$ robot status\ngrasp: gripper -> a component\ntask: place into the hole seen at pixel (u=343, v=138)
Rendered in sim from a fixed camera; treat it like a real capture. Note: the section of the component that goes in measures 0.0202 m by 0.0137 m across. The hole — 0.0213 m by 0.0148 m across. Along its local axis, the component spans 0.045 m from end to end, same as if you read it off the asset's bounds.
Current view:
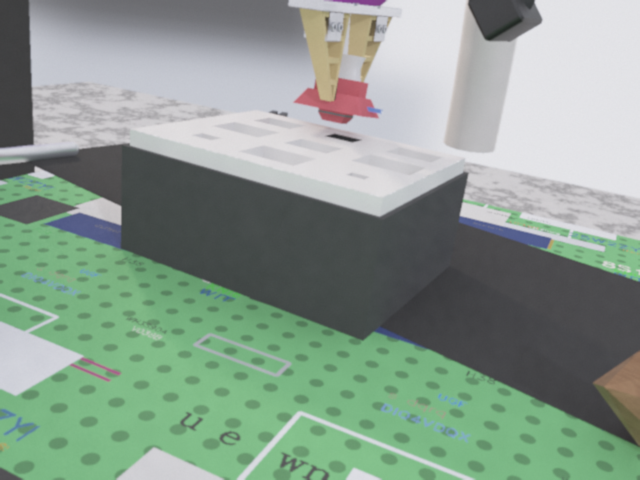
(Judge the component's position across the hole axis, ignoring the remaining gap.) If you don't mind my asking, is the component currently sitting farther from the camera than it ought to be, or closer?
farther

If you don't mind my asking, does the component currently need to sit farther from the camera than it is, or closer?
closer

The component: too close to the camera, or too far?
Too far

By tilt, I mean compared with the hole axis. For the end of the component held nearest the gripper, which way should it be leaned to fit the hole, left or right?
left

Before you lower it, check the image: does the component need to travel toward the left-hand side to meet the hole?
No

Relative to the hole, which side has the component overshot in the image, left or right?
Left

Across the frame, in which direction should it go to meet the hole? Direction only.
right

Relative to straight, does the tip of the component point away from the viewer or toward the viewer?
toward

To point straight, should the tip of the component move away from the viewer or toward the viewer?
away
